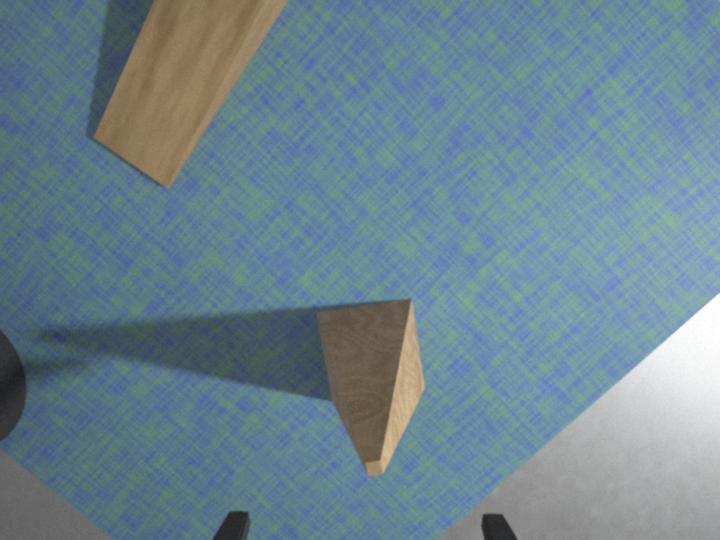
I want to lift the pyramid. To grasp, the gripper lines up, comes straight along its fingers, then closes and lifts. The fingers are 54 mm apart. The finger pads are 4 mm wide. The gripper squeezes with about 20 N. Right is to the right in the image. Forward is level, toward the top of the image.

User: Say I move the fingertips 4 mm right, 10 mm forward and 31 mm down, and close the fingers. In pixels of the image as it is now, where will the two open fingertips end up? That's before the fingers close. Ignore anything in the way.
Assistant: (288, 414) and (474, 415)

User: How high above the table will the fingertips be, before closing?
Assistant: 59 mm

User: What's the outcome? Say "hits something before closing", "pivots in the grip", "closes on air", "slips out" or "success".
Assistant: success

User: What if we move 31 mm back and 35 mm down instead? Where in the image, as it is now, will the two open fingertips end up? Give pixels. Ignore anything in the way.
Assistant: (279, 530) and (451, 532)

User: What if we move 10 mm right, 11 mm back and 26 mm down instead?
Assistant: (307, 490) and (494, 491)

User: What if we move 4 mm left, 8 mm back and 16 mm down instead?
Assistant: (251, 505) and (452, 507)
